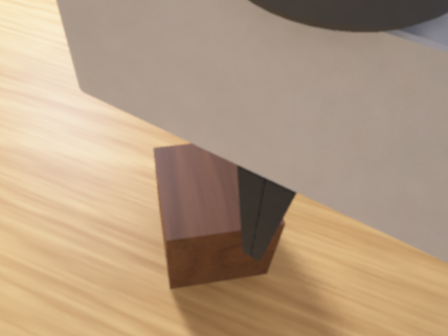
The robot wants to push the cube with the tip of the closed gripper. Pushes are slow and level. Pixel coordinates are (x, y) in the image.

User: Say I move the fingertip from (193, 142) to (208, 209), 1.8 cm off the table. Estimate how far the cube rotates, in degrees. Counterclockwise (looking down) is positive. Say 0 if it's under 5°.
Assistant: 0
